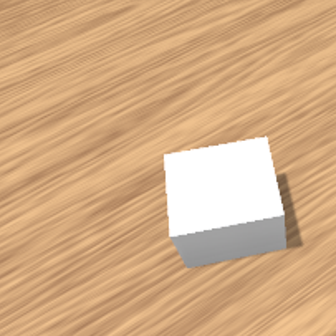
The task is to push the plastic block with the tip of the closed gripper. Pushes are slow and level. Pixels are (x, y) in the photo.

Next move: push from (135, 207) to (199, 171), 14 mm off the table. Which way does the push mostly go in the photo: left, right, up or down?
right

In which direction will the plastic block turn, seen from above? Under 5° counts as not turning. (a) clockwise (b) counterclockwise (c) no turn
a
